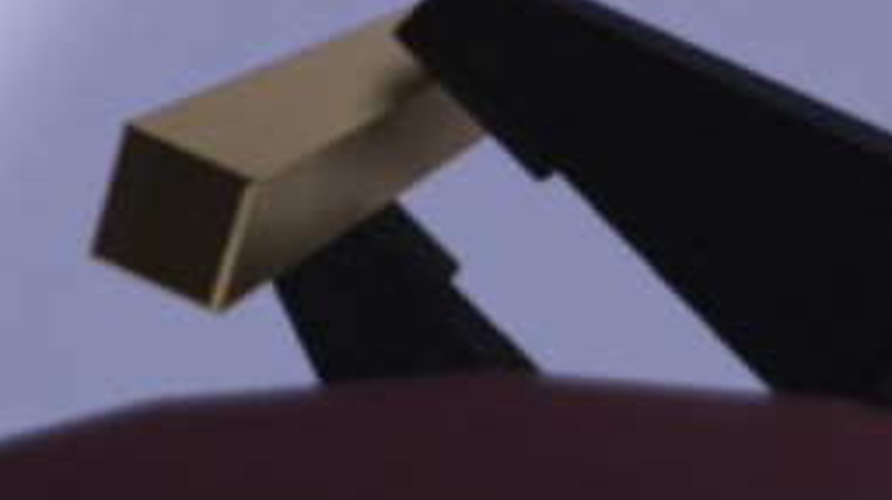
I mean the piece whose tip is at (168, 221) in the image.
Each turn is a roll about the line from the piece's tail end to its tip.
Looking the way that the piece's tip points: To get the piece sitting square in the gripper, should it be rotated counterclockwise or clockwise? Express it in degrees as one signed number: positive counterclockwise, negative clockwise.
+23
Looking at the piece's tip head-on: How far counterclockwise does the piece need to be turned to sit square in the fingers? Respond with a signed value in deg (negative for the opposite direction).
-23
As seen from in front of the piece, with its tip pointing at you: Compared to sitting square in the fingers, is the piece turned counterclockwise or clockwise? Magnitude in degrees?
23° counterclockwise
